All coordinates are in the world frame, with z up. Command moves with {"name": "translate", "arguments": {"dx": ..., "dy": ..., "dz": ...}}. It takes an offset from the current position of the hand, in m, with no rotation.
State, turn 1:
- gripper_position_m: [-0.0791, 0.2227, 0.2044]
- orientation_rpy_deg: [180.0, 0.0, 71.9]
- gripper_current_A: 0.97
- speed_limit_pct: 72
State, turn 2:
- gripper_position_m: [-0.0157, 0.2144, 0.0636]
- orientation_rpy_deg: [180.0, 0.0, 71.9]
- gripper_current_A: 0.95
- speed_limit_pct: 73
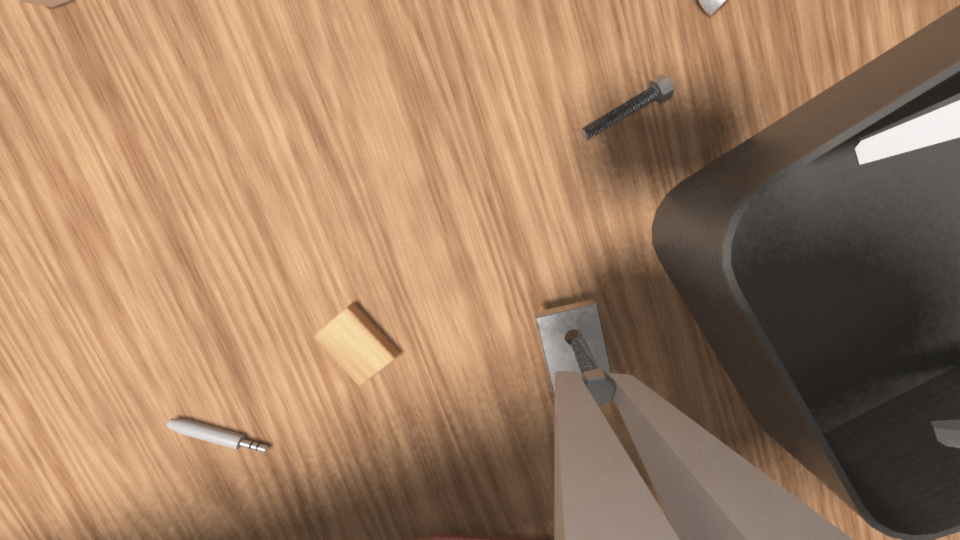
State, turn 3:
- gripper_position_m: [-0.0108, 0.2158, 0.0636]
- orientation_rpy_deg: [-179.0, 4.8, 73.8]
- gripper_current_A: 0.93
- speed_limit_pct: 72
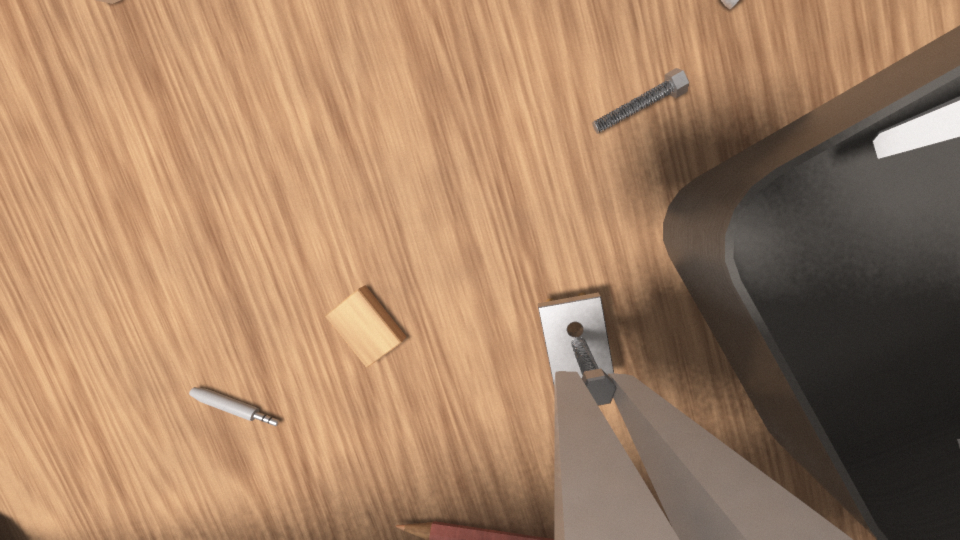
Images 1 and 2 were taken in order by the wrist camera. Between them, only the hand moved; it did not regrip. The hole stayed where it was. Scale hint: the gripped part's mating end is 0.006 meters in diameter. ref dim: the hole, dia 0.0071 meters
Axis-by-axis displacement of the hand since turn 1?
[0.0683, -0.0069, -0.1408]
